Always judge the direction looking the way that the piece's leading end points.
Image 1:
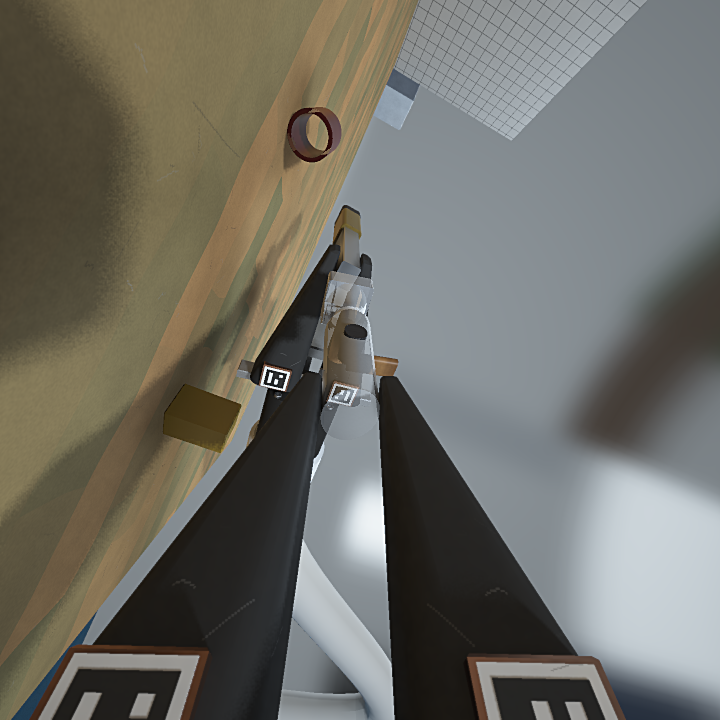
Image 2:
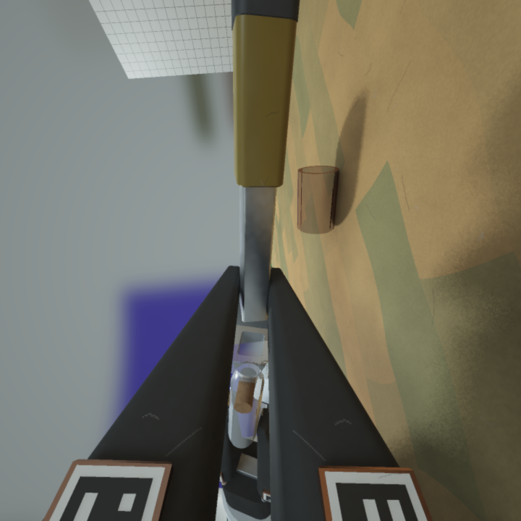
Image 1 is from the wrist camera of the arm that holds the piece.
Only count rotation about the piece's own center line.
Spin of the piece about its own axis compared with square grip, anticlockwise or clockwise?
clockwise
